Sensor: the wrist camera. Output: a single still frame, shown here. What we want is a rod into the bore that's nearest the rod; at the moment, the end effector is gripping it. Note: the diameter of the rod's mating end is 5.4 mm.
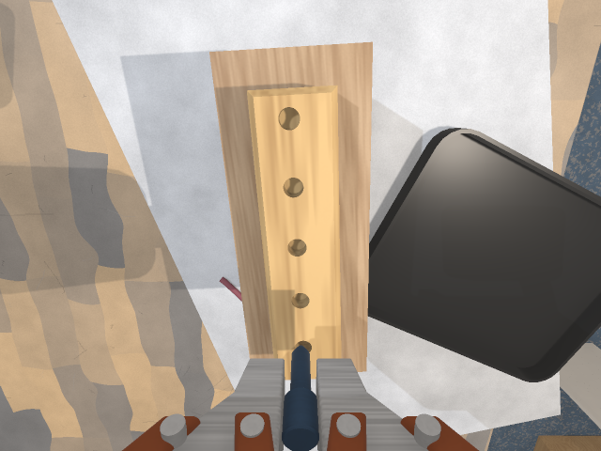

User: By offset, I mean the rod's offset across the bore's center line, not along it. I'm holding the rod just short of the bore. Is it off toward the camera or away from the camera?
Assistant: It's off away from the camera.

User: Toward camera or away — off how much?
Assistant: 4 mm away from the camera.
